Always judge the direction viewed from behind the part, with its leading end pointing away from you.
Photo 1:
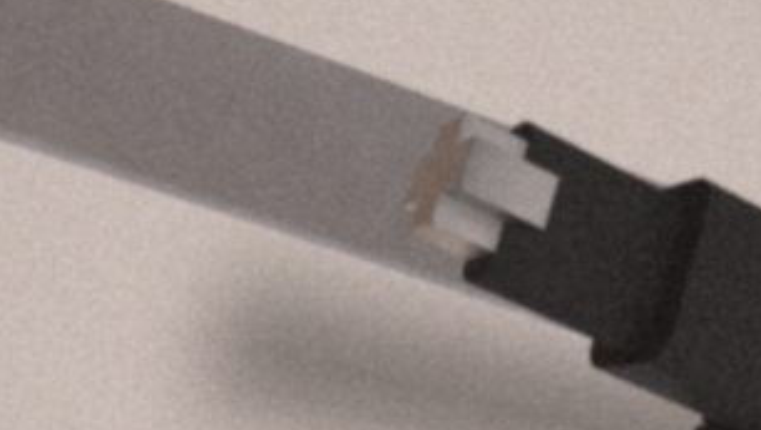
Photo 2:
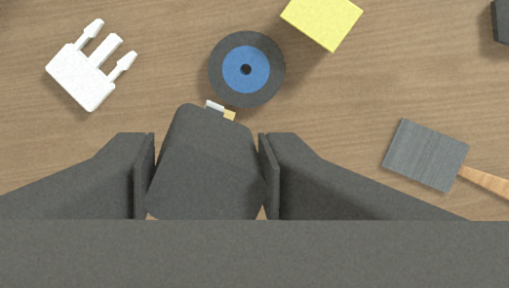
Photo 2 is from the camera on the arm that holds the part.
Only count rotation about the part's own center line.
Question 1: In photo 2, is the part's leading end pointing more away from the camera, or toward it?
Away

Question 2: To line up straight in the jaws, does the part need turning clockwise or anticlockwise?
Anticlockwise
